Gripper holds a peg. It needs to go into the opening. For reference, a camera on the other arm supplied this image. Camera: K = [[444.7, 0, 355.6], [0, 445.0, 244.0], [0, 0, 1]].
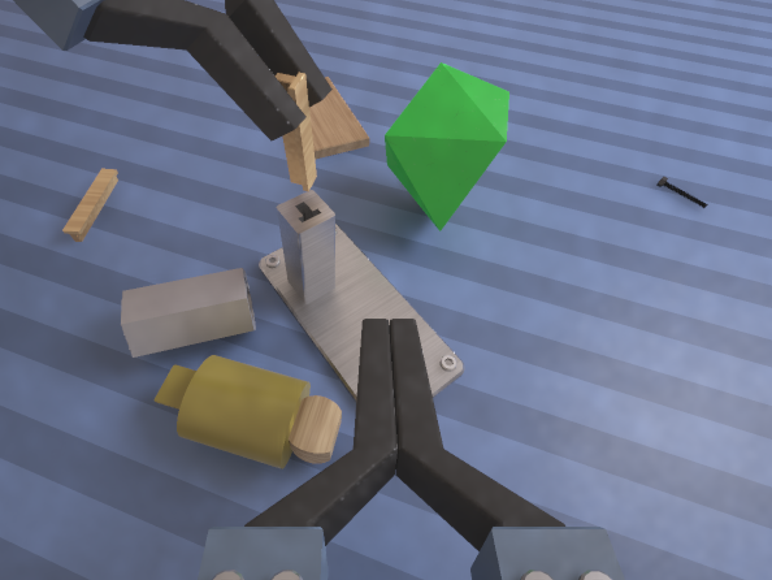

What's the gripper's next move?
Tilt the peg's upper end 3° right and 4° away from the camera, pivoting on its tip. Roll it 35° clockwise, as seen from its upper end. Shift the peg 8.8 mm toward the camera. Then push it straight in.
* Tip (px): (302, 181)
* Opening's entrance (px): (305, 210)
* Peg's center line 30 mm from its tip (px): (291, 107)
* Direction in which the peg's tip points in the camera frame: [0.00, 0.57, 0.82]
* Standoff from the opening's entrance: 4.6 mm
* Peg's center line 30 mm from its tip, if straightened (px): (296, 102)
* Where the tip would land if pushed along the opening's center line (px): (303, 191)
